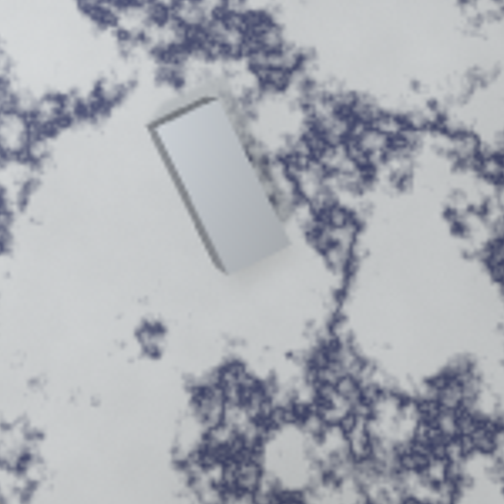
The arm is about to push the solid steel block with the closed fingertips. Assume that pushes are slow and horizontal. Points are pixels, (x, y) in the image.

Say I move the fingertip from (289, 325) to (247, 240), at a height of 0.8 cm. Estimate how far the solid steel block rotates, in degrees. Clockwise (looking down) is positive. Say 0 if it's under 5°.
0
